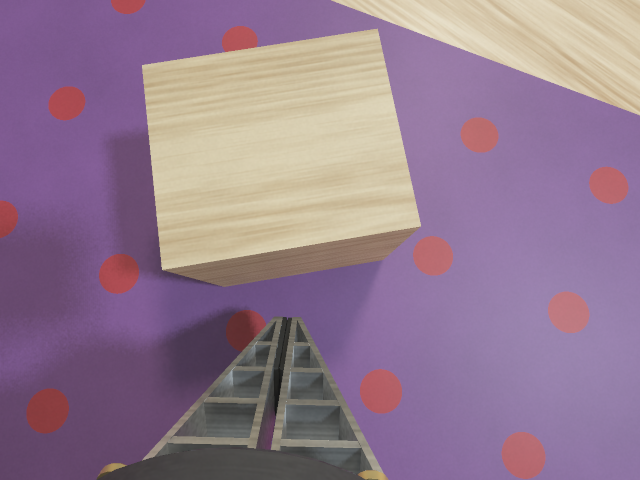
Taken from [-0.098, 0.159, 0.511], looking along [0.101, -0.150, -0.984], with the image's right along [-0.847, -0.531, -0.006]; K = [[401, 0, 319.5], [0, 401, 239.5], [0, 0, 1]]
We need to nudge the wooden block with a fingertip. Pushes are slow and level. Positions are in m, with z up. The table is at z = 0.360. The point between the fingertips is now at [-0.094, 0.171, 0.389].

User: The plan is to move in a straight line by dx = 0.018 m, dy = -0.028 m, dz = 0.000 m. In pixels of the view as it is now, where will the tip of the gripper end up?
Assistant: [288, 228]

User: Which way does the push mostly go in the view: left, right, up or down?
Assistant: up

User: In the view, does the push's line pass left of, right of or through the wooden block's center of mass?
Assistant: Through it

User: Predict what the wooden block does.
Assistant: It slides along with almost no turn.

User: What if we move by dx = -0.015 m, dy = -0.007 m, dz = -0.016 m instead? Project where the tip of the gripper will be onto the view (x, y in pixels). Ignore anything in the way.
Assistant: [340, 342]

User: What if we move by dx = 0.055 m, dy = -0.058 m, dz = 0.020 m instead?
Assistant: [231, 57]

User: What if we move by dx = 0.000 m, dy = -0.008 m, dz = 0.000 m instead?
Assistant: [302, 315]

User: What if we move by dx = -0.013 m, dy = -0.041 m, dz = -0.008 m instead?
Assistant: [390, 249]
